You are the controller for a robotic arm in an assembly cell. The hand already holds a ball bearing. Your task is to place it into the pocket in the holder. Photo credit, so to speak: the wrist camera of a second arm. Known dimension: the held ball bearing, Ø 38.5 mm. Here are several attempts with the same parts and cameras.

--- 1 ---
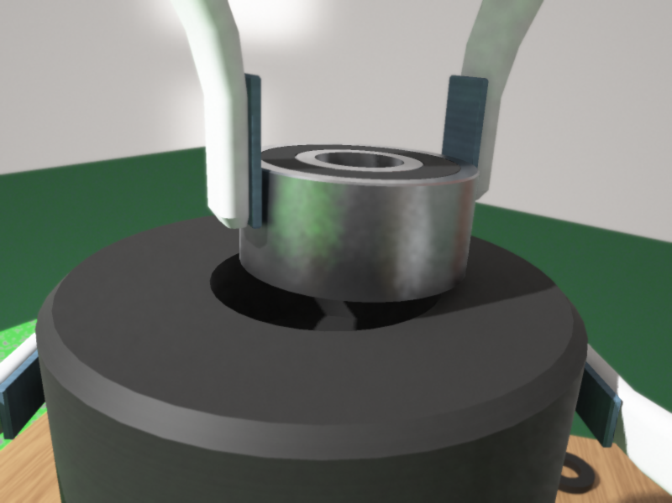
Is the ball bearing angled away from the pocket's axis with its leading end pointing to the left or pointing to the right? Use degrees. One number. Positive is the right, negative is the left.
-0.9

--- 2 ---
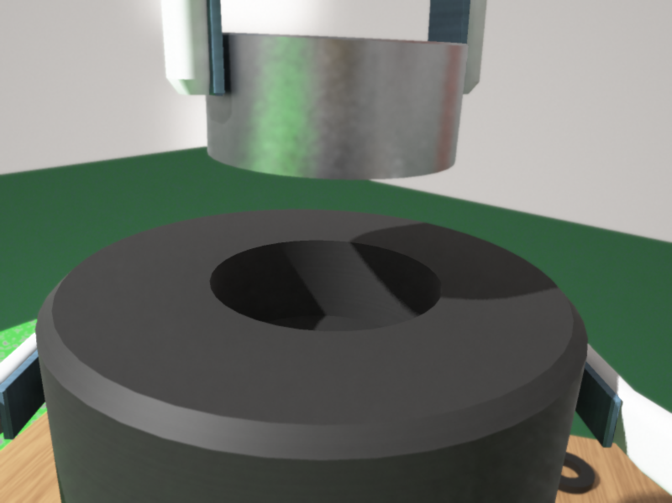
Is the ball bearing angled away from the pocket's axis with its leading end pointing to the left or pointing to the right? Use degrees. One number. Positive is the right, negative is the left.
-0.1

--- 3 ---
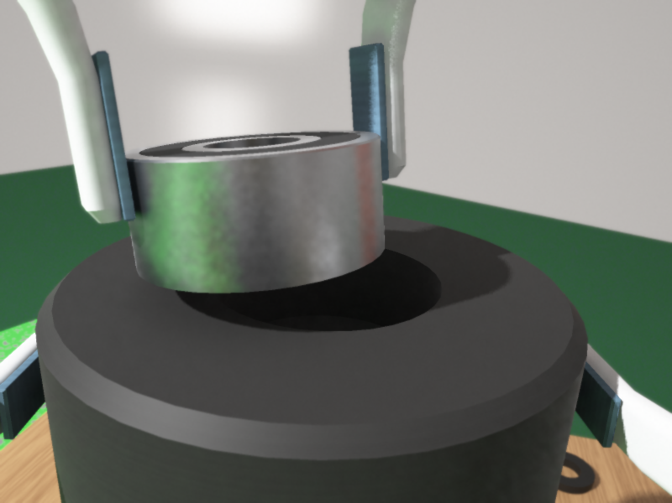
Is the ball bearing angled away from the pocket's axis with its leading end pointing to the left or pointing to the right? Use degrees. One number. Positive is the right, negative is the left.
5.8

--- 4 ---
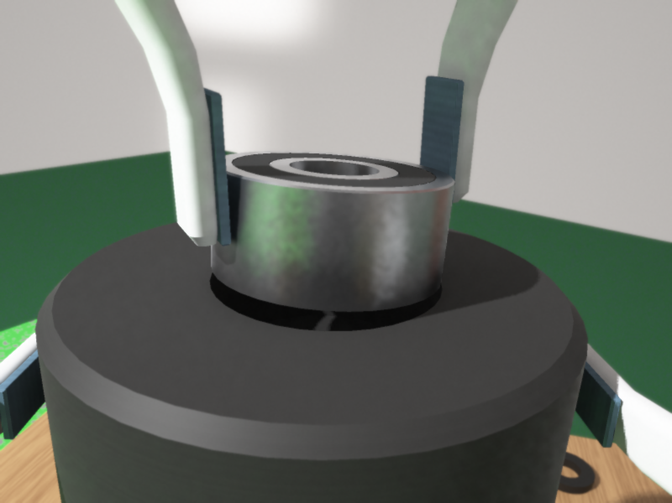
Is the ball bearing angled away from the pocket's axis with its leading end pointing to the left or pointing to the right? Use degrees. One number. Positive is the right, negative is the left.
-2.0

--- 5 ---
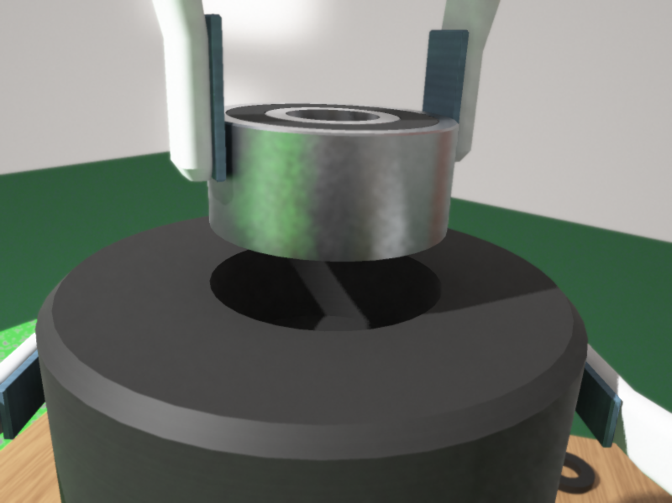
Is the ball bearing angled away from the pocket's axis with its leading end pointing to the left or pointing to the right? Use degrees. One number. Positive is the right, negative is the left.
0.0

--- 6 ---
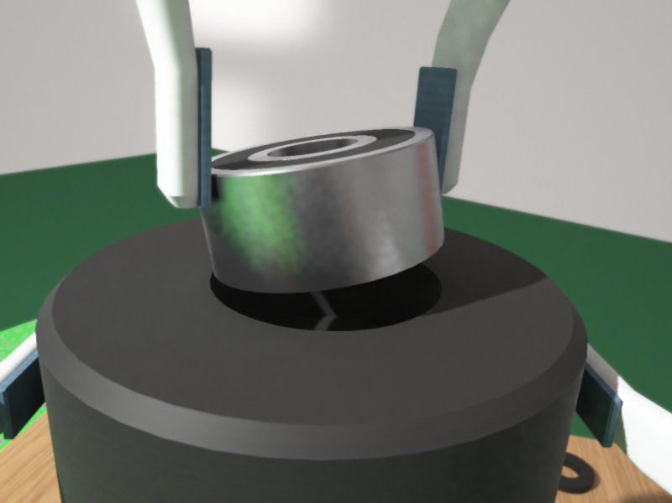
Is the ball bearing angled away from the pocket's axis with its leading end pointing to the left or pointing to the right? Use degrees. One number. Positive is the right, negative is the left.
10.6

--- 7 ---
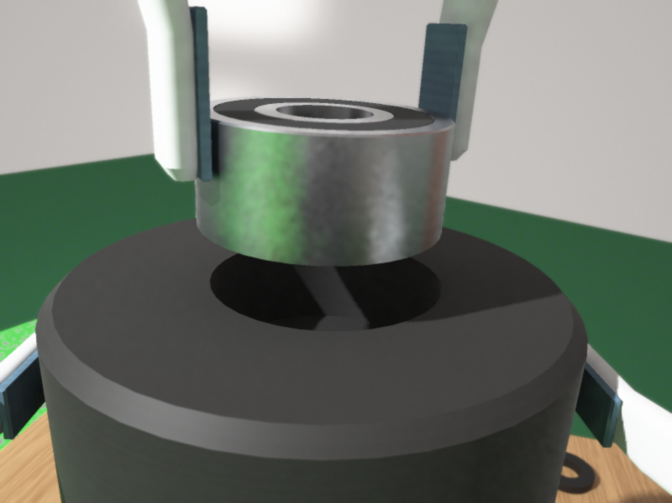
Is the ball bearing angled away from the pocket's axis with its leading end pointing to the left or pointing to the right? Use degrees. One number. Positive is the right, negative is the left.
-0.7

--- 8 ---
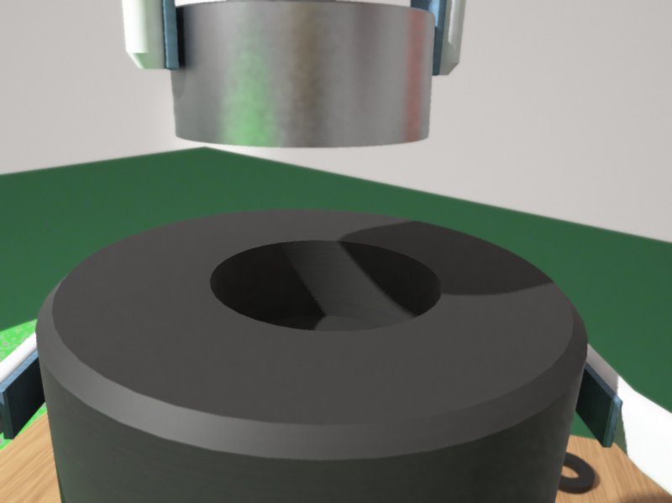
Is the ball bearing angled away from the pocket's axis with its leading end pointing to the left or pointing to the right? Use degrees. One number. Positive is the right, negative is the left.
1.6
